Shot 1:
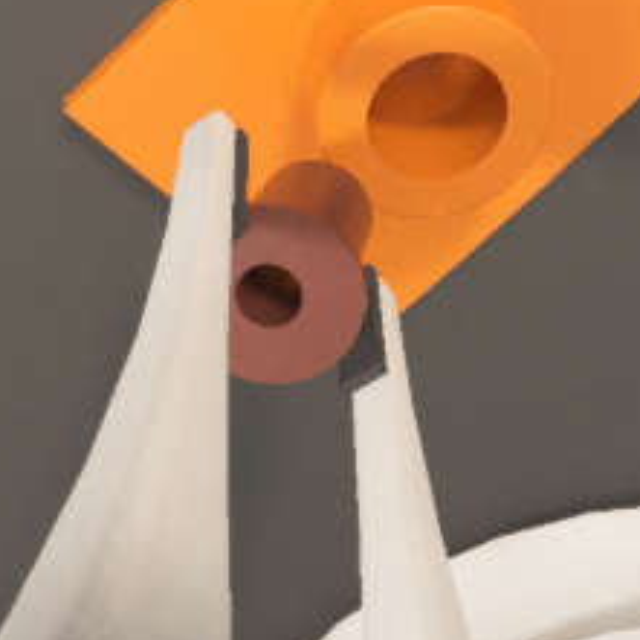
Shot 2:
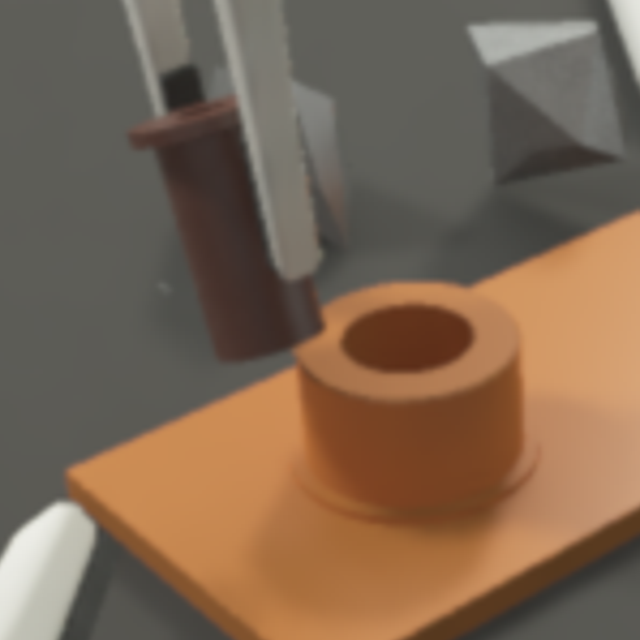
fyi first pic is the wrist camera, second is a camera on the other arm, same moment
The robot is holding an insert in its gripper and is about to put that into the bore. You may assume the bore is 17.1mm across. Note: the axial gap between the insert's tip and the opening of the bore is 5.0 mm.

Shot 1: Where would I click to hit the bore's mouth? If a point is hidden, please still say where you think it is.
(437, 117)
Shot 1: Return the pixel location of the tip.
(313, 216)
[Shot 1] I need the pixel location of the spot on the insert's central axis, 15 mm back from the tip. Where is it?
(293, 253)
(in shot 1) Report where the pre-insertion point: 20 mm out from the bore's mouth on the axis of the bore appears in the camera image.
(473, 201)
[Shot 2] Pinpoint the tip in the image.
(271, 343)
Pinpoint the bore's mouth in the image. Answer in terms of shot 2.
(407, 337)
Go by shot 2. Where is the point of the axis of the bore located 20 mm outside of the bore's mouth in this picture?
(398, 196)
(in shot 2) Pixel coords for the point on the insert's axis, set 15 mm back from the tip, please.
(236, 225)
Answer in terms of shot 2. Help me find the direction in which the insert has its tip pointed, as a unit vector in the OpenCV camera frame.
[0.27, 0.95, 0.16]
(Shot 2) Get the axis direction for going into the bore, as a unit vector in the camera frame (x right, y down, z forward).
[0.05, 0.89, 0.46]
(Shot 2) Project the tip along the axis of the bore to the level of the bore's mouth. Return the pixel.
(275, 377)
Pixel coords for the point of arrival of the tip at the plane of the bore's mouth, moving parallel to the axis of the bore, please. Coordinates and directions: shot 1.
(309, 195)
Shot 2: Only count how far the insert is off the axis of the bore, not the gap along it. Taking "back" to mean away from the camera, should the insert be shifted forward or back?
back
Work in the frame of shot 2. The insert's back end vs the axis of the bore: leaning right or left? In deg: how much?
11° left
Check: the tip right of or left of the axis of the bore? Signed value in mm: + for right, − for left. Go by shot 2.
-17
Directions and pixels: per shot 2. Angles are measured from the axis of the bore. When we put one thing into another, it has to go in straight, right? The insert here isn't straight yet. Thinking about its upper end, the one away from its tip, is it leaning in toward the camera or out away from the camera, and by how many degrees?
Out away from the camera, 18 degrees.
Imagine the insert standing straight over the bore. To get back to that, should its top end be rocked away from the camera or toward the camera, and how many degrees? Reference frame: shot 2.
Toward the camera, 18 degrees.
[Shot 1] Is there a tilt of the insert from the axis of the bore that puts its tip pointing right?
Yes
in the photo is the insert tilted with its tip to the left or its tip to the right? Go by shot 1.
right
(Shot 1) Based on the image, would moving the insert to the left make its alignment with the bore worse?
Yes
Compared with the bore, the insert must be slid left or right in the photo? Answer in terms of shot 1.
Right
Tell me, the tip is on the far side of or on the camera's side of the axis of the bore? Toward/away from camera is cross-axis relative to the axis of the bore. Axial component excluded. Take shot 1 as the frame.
Far side
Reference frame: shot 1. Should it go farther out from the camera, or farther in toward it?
Farther in toward the camera, 5 mm.
